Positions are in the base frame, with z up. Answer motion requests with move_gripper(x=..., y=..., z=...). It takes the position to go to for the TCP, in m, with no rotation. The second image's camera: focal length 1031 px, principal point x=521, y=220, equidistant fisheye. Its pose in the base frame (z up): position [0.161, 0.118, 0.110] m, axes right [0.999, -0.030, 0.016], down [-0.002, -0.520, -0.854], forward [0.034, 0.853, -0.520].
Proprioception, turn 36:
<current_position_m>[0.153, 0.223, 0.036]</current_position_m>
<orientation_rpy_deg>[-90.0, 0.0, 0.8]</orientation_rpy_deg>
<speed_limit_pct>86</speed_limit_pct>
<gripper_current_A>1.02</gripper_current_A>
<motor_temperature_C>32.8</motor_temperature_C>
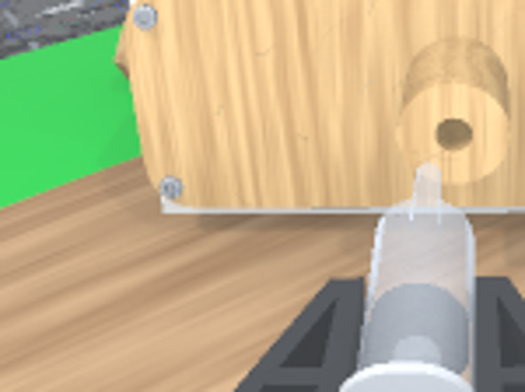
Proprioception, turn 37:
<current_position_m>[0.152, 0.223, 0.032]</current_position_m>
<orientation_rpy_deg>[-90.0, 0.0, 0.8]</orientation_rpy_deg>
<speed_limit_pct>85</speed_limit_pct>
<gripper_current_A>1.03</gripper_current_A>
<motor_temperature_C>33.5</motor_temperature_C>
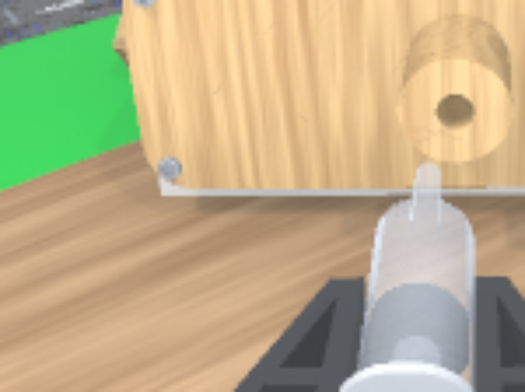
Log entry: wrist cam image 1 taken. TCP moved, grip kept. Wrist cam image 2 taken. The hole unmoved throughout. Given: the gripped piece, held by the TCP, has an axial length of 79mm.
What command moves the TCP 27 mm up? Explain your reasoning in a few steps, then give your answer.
Now at [0.152, 0.223, 0.032]
Move by [0.000, 0.000, 0.027]
x: 0.152 + 0.000 = 0.152
y: 0.223 + 0.000 = 0.223
z: 0.032 + 0.027 = 0.059
=> move_gripper(x=0.152, y=0.223, z=0.059)
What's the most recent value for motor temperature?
33.5 C
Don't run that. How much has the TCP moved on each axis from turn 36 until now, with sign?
[-0.001, 0.000, -0.004]
